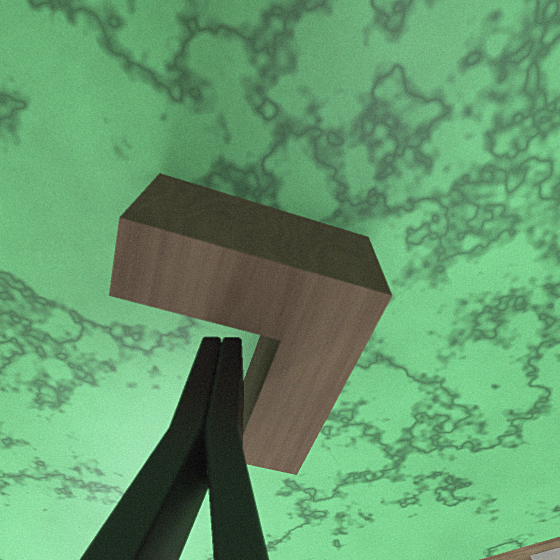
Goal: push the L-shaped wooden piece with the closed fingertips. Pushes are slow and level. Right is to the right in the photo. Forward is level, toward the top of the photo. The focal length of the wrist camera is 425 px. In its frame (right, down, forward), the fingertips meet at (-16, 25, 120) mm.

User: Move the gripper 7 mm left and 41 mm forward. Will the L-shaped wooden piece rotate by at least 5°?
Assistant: Yes.
